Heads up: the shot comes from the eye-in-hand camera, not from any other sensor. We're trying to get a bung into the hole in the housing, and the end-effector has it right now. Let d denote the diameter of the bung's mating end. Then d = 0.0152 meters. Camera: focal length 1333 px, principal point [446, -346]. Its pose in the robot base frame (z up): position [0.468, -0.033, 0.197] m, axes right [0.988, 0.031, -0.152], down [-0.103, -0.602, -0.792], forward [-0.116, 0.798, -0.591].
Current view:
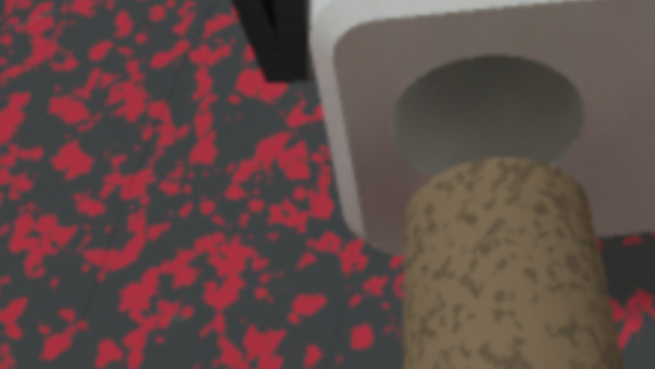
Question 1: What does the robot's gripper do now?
It's lined up and straight, so guide it straight in.
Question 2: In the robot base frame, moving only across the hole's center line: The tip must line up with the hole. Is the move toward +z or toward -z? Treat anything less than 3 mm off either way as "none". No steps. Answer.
none
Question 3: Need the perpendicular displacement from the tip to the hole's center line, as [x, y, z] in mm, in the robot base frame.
[0.0, 0.0, -0.1]
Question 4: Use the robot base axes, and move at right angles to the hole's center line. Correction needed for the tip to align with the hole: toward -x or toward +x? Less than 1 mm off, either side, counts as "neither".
neither
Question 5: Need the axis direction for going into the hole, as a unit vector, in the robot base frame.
[-0.10, 0.99, -0.08]
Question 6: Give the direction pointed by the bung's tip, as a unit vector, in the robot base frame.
[-0.10, 0.99, -0.08]
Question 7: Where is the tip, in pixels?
[497, 218]
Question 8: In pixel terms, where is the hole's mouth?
[488, 123]
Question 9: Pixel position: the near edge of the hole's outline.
[481, 55]
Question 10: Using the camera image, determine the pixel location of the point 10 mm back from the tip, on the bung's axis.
[510, 350]
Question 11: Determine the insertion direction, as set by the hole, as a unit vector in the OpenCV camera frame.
[-0.06, -0.52, 0.85]
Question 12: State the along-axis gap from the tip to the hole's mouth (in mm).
9 mm
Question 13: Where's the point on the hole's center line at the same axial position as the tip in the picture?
[497, 220]
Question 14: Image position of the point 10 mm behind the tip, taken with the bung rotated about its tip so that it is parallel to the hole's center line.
[510, 350]
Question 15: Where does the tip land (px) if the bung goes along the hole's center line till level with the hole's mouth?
[487, 122]
